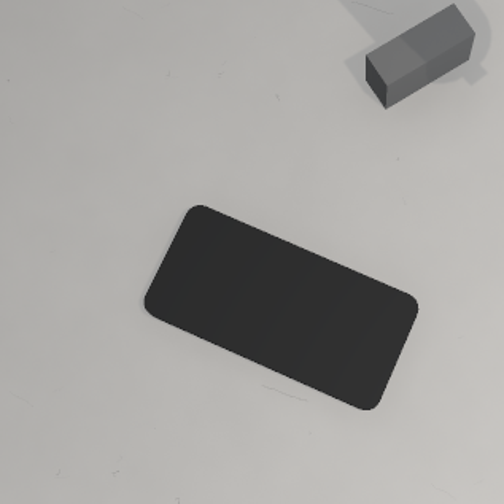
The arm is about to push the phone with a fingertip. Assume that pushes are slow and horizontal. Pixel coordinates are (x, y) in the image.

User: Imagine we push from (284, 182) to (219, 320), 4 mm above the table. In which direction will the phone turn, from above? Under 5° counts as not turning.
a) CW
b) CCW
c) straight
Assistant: b
